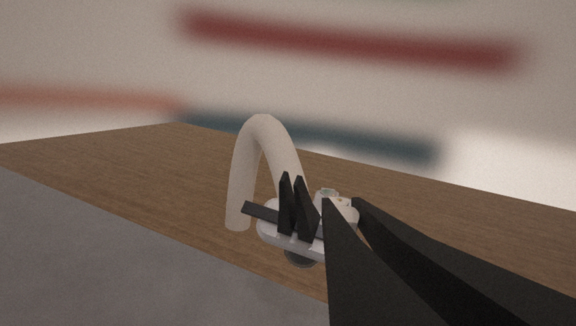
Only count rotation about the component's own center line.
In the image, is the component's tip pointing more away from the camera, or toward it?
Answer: away
